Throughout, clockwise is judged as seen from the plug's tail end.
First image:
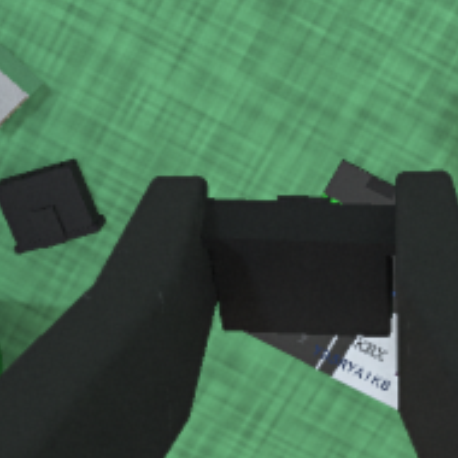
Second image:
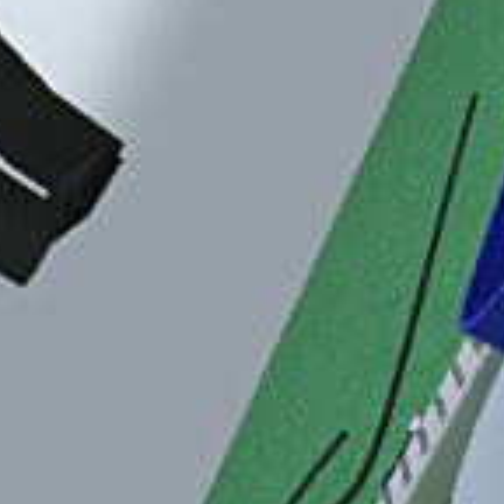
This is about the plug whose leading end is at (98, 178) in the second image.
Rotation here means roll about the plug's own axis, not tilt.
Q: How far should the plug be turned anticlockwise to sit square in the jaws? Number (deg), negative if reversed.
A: 4
